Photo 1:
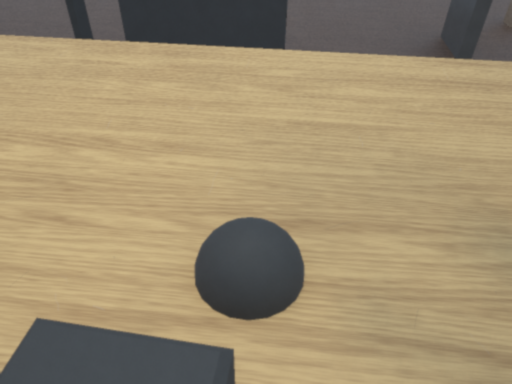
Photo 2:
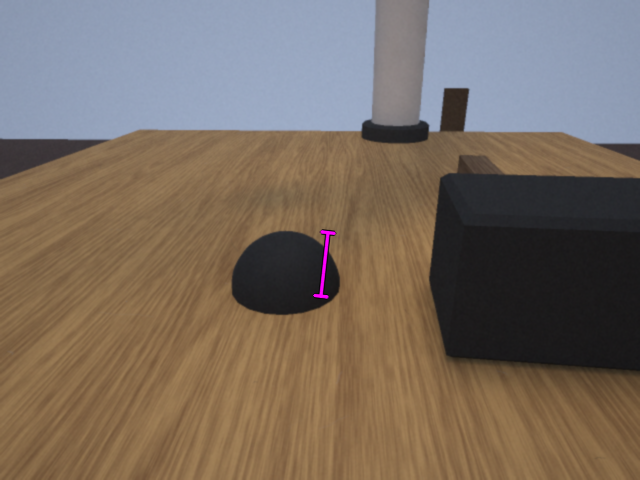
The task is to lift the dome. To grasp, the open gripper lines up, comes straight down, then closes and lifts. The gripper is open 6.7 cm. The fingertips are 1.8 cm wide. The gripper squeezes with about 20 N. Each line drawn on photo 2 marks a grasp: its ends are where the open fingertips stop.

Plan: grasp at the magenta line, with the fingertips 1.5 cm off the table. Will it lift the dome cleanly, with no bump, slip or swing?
No.
